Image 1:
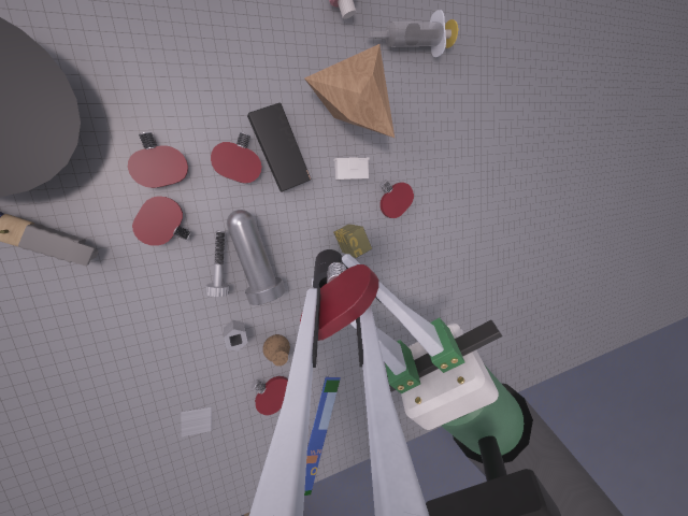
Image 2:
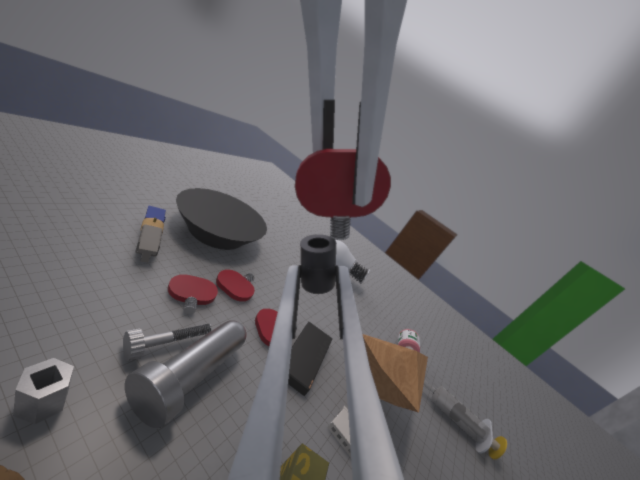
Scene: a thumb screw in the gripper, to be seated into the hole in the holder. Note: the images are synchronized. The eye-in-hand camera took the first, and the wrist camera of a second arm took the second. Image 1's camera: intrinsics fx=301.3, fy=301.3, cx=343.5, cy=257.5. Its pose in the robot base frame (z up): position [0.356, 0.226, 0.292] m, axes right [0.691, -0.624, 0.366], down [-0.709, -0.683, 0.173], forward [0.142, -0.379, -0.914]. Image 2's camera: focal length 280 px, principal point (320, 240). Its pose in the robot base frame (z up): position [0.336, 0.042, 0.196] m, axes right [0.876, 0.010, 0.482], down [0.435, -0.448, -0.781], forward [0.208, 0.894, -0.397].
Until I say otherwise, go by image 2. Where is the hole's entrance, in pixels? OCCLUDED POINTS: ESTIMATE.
(318, 242)
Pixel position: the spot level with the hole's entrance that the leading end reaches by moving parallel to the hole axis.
(339, 237)
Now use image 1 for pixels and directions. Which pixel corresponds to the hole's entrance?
(328, 284)
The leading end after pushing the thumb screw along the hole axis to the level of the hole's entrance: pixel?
(337, 268)
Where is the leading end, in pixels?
(337, 269)
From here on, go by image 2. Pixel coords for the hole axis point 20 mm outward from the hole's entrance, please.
(318, 203)
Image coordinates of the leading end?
(339, 235)
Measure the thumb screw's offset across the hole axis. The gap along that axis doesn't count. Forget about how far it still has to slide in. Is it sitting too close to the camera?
No
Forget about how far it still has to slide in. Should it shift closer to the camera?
Yes
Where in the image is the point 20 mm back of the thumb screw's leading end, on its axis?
(341, 196)
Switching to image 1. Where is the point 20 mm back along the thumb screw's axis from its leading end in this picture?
(337, 293)
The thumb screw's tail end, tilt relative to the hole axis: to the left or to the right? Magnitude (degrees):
0.0°
